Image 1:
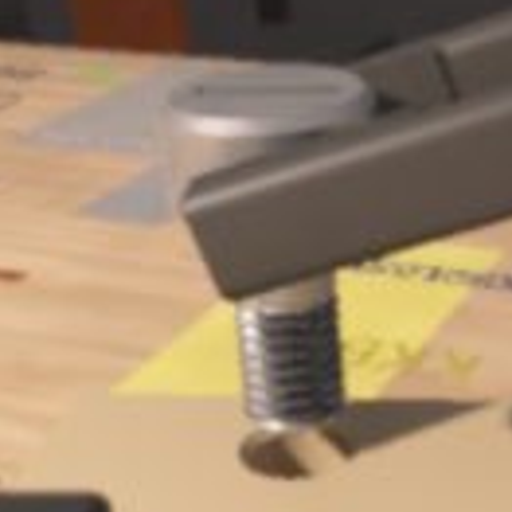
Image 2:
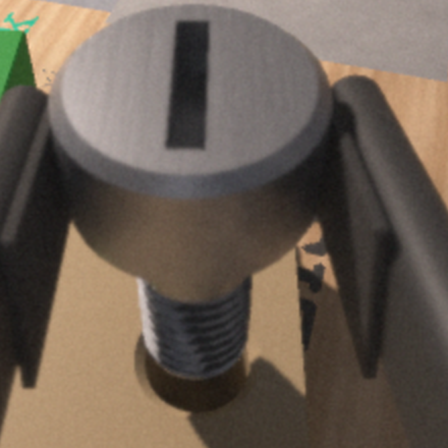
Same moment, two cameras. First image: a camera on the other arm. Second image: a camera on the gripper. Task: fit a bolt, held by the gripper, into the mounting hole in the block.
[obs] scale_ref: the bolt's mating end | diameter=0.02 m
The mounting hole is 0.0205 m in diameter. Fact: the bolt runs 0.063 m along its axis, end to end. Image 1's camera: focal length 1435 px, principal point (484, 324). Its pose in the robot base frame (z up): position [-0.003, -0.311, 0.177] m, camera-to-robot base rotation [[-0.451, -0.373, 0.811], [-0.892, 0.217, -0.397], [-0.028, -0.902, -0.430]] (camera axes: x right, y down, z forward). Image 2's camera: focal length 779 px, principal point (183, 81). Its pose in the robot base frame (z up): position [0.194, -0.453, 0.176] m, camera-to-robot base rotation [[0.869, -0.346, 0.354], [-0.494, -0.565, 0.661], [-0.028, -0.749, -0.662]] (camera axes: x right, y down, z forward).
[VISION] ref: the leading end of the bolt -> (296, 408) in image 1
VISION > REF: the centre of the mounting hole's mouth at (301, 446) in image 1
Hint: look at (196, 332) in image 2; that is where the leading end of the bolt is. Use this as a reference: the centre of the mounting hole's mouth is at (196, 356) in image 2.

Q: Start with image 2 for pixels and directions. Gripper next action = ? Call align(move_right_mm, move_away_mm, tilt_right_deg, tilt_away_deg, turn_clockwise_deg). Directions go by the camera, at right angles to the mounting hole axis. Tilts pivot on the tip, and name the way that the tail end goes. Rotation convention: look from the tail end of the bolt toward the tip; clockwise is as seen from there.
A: align(-0.1, -0.2, 0, 0, 0)
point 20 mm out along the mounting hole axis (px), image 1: (292, 355)
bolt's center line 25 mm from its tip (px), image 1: (285, 290)
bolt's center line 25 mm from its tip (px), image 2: (194, 251)
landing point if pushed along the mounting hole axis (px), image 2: (197, 355)
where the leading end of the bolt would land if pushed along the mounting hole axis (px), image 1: (300, 446)
